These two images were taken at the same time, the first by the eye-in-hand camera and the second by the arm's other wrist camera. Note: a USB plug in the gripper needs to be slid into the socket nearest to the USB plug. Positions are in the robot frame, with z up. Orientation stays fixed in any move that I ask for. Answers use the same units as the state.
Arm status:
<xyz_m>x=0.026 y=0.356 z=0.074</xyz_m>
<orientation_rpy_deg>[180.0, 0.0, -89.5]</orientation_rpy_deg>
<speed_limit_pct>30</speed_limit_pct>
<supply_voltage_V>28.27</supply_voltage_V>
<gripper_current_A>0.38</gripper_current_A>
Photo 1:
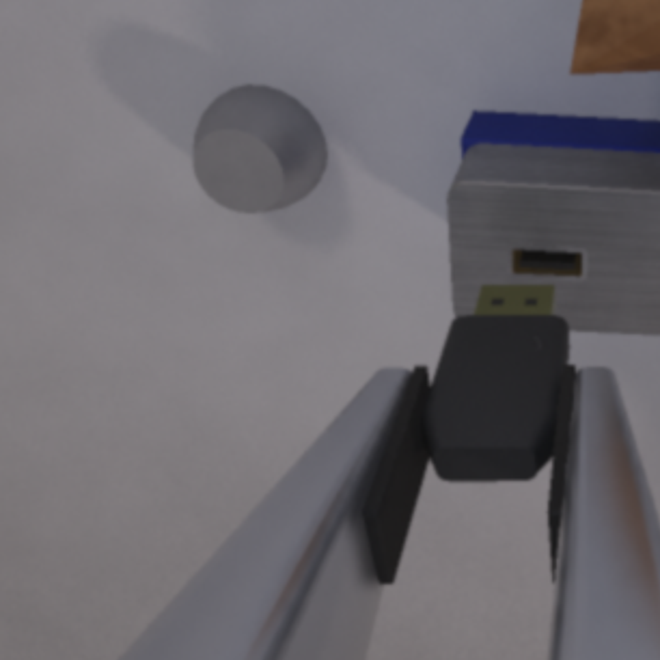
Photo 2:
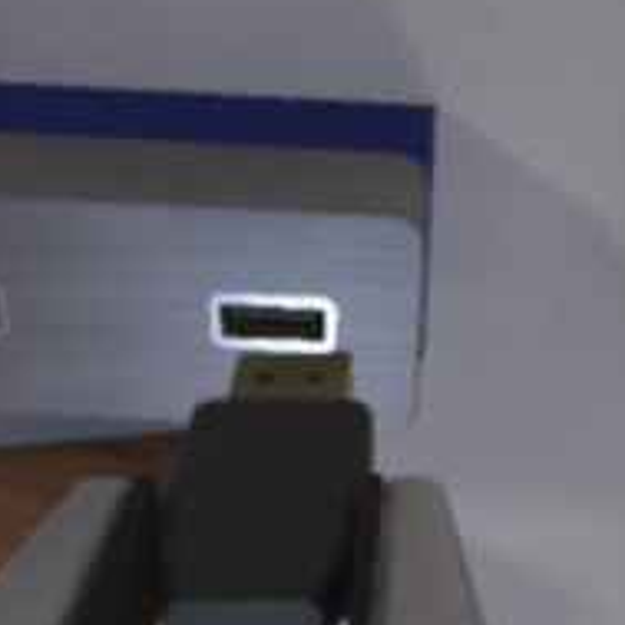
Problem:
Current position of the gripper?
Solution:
x=0.026 y=0.356 z=0.074
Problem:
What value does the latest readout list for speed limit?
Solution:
30%
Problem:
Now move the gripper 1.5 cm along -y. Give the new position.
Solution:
x=0.026 y=0.341 z=0.074
